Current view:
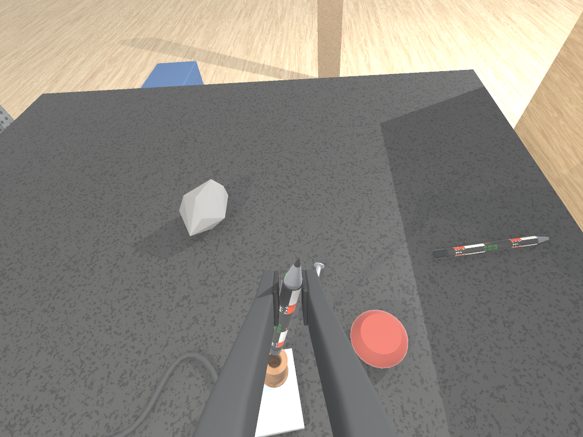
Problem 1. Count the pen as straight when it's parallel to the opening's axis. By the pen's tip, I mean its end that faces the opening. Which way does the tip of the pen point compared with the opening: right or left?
Left

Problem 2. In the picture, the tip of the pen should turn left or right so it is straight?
right

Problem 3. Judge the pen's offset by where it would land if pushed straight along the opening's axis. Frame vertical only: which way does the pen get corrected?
Toward the bottom

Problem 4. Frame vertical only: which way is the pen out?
Toward the top

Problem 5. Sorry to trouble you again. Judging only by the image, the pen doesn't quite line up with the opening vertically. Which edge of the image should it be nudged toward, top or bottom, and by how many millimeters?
Bottom, 3.1 mm
